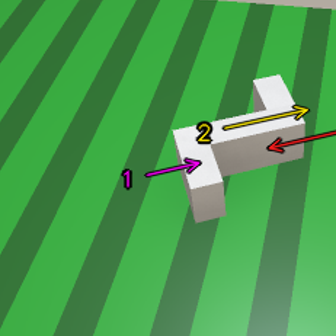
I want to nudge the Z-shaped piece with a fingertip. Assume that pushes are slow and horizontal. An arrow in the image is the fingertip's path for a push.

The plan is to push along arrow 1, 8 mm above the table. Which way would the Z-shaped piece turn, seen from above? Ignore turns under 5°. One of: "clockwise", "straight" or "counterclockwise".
straight
